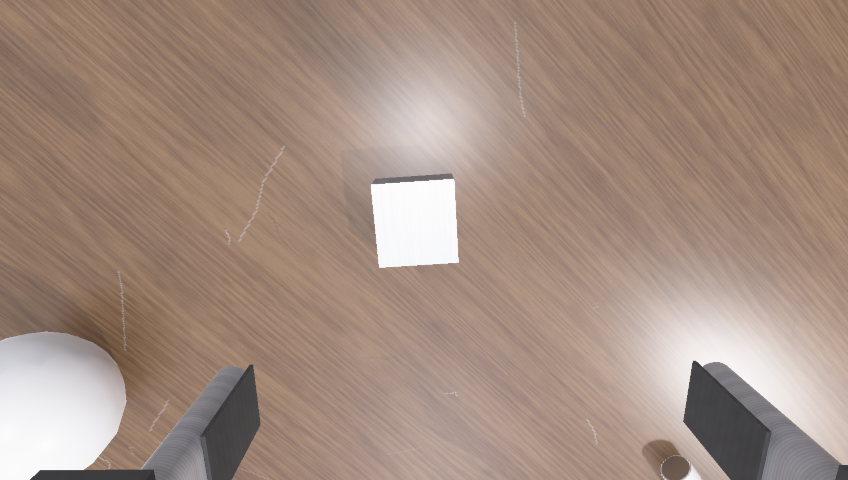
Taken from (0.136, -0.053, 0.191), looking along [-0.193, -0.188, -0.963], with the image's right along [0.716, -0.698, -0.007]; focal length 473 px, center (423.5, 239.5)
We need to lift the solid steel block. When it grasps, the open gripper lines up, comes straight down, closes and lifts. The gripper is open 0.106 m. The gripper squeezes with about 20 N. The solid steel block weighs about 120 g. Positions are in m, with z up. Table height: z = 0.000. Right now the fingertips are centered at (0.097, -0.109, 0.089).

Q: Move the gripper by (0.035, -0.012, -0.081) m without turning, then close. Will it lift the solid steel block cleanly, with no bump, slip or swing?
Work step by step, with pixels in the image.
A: Open fingertips: (405, 243) and (670, 240)
Their height above the table: 0.008 m
Way in: a finger hits the solid steel block at (405, 265).
Answer: No
